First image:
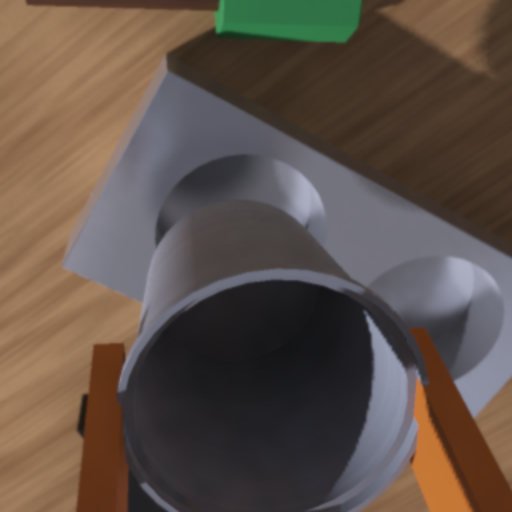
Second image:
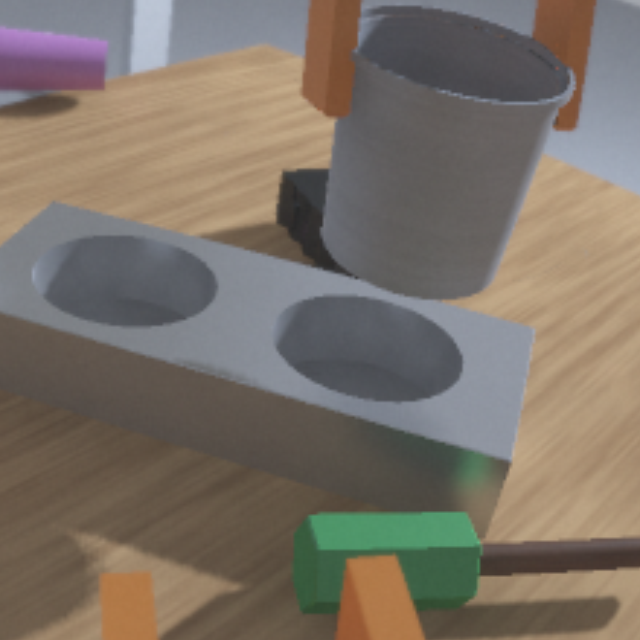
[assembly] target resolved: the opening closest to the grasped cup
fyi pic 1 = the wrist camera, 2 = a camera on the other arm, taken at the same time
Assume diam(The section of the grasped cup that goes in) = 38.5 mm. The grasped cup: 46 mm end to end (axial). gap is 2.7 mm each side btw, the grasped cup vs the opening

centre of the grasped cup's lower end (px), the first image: (236, 284)
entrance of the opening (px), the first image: (241, 236)
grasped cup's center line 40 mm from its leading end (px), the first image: (267, 391)
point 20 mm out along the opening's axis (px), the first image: (251, 275)
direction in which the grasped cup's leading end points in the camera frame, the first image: [-0.04, -0.31, 0.95]
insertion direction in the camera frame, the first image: [-0.04, -0.40, 0.92]
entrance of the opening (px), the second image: (368, 344)
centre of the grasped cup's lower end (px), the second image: (410, 246)
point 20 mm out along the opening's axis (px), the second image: (385, 266)
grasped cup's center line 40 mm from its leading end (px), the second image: (452, 76)
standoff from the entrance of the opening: 2.54 cm
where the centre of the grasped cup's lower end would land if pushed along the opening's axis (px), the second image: (387, 347)
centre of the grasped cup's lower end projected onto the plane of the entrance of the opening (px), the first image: (224, 233)

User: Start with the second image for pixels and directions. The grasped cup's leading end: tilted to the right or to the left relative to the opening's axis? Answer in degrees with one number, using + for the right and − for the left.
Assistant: -2

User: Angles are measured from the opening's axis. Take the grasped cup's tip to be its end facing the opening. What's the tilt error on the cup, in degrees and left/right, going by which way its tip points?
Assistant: 2° left

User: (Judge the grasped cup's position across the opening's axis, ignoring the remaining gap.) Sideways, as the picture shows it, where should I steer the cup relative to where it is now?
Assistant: Further left

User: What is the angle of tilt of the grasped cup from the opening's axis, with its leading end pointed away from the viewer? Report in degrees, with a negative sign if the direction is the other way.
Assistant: 5

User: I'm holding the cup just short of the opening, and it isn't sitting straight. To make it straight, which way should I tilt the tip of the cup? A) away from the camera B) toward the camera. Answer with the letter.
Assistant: B

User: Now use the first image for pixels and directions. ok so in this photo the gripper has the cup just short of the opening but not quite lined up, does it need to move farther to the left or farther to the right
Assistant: farther to the right

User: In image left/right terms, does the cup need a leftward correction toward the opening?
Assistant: No
